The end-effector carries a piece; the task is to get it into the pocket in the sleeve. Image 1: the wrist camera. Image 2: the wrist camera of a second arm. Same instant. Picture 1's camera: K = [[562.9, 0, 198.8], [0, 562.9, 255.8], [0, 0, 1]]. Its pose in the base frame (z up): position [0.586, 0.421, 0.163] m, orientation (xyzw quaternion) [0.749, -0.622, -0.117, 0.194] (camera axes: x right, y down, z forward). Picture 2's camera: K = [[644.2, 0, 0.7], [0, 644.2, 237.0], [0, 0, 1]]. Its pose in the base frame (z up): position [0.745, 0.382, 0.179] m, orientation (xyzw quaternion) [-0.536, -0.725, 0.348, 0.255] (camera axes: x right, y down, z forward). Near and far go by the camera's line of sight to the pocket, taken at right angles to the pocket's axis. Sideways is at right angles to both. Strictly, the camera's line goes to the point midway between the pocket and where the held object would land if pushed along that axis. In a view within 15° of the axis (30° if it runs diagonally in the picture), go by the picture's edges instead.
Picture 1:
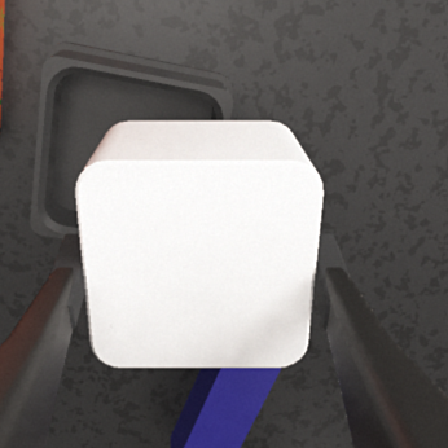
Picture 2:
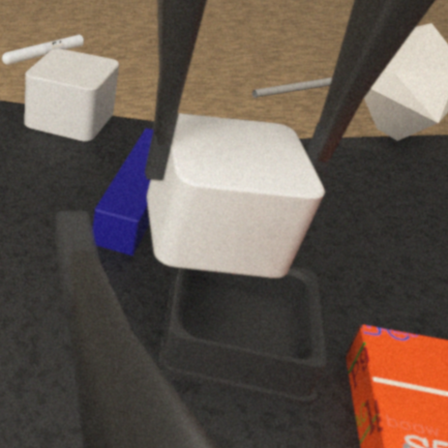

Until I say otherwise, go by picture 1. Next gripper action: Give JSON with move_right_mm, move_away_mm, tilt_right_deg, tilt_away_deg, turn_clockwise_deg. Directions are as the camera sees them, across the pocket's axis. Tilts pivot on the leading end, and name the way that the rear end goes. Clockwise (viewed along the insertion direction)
{"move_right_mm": -20.3, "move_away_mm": -2.9, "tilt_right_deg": 4, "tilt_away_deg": 0, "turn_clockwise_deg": 11}
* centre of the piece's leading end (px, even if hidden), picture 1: (199, 212)
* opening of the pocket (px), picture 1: (128, 165)
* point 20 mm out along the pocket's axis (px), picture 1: (124, 186)
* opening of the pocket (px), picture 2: (247, 301)
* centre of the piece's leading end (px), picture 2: (212, 231)
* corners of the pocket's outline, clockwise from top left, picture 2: (191, 253), (308, 274), (315, 359), (181, 331)
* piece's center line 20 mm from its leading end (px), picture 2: (227, 189)
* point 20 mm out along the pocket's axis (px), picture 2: (259, 265)
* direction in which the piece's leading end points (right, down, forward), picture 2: [-0.06, 0.77, 0.64]
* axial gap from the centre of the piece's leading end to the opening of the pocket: 33.0 mm
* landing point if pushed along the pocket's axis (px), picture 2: (196, 292)
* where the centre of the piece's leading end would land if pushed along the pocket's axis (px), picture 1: (192, 174)
